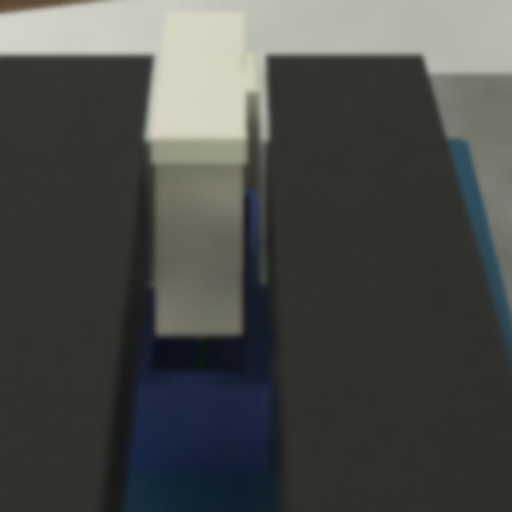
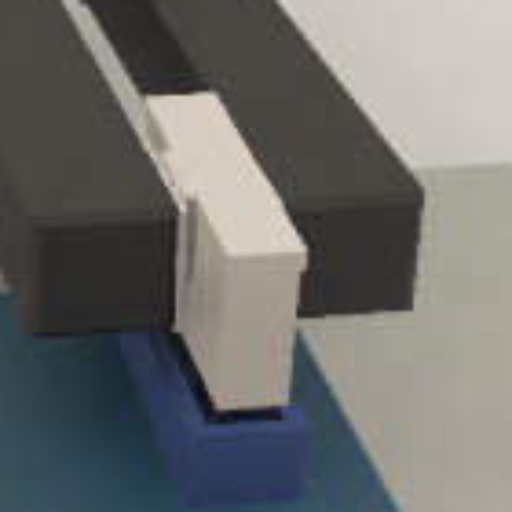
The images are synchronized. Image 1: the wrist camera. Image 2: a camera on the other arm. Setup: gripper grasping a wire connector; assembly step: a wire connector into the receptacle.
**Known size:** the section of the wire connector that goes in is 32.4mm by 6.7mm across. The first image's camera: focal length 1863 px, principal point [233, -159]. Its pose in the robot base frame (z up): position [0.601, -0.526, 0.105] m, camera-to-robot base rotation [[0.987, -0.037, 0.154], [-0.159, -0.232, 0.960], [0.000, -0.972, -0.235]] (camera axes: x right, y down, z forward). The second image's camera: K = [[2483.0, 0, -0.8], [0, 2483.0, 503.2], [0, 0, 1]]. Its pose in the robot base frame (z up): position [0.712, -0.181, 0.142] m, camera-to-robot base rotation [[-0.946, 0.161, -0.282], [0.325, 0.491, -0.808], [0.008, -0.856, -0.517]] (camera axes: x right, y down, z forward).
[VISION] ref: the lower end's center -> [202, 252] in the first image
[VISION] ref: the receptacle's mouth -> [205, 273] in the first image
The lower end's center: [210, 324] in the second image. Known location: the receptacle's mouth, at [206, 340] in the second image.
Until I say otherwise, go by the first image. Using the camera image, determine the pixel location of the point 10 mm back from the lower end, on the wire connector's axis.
[202, 142]
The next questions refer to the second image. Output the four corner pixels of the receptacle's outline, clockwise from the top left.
[136, 269], [206, 265], [285, 419], [206, 425]
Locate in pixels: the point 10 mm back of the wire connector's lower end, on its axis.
[216, 232]
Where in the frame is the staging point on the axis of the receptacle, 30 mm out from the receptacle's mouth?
[223, 49]
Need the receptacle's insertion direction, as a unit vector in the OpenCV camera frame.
[-0.01, 0.86, 0.52]
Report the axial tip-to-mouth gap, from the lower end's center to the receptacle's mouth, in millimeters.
1.9 mm
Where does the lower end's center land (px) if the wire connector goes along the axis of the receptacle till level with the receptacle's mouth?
[209, 341]
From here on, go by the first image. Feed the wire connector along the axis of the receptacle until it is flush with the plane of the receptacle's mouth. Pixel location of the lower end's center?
[202, 272]
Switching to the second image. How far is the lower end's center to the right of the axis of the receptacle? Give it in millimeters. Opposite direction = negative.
0.3
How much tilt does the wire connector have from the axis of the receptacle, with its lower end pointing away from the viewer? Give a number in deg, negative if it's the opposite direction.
2
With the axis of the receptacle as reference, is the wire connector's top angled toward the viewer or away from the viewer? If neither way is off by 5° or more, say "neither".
neither
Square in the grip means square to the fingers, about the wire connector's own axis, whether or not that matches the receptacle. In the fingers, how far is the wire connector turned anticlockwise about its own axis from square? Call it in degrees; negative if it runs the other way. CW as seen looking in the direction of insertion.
0
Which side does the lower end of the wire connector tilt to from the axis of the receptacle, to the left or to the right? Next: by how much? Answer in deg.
Left, 1°
